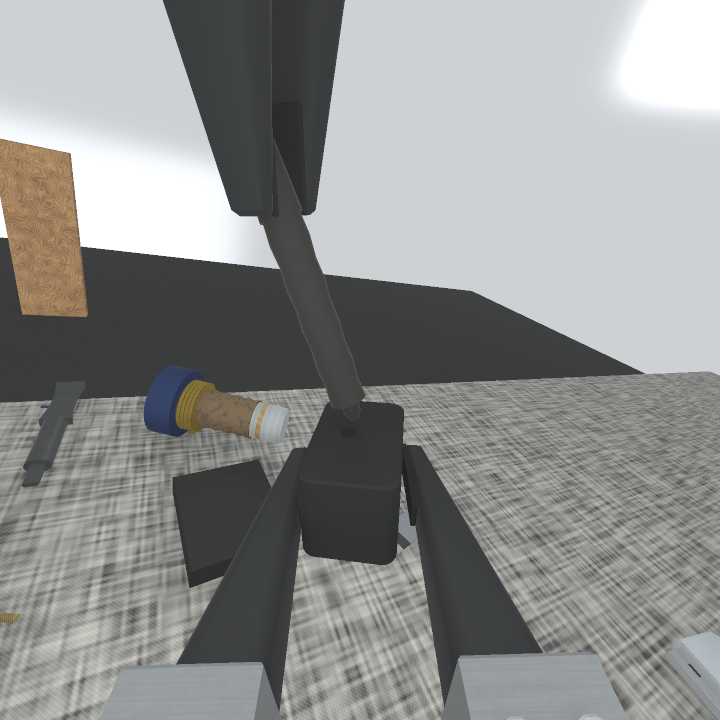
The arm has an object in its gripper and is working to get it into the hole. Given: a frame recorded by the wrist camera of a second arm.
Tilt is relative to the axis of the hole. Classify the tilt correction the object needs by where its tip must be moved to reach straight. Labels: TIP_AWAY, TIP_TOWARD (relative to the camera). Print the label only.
TIP_AWAY
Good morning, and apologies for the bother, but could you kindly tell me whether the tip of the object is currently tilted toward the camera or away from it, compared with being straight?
Toward
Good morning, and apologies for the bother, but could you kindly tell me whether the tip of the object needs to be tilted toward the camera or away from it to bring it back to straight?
Away
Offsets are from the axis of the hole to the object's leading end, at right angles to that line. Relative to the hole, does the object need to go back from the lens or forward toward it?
Forward toward the lens, 3.1 mm.
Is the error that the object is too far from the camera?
Yes
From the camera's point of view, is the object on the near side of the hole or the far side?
The far side.
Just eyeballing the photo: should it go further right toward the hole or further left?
It should go further left.
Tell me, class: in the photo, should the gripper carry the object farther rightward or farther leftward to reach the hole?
It should carry it farther leftward.
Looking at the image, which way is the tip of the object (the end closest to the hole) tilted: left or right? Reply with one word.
right
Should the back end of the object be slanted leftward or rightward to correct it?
It should be slanted rightward.
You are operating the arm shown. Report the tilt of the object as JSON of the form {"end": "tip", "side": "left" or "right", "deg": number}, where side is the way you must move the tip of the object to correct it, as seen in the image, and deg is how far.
{"end": "tip", "side": "left", "deg": 18.1}
